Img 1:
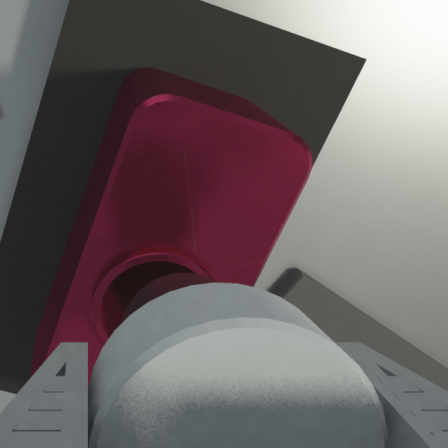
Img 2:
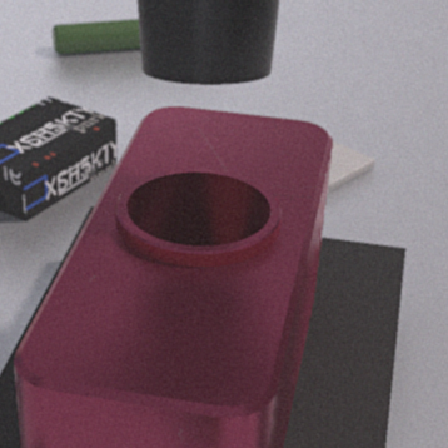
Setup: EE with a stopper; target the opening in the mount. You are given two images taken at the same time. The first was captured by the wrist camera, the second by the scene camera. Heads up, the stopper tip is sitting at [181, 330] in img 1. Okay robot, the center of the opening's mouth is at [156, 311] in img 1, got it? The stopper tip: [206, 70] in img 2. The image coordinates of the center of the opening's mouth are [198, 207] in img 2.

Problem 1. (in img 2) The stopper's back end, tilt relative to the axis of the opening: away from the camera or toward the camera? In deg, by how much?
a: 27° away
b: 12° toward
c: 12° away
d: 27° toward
c

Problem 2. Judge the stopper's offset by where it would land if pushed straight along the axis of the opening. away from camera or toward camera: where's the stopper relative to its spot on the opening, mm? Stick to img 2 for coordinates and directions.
away from camera, 11.3 mm

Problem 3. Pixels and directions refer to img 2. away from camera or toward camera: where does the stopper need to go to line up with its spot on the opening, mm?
toward camera, 11.3 mm

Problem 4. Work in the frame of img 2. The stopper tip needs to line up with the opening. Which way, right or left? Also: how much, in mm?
left, 0.4 mm

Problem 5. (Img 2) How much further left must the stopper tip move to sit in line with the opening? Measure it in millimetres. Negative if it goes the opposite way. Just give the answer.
0.4
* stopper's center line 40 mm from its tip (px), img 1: [229, 440]
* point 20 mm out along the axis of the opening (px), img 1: [166, 358]
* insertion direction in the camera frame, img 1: [0.00, -0.40, 0.92]
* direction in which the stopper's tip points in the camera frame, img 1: [-0.01, -0.20, 0.98]
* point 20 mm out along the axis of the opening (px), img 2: [202, 118]
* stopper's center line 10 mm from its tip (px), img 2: [207, 19]
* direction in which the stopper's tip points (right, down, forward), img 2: [-0.01, 0.89, 0.45]
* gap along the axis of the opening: 25.2 mm
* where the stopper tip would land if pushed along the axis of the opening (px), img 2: [201, 180]
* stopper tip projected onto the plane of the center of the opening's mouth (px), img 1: [166, 274]

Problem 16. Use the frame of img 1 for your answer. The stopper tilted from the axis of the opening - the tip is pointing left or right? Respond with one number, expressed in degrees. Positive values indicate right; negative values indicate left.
-3

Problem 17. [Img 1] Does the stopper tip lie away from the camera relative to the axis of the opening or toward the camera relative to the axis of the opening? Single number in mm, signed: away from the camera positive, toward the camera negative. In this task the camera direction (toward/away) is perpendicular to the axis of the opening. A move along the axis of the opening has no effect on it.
-10.3
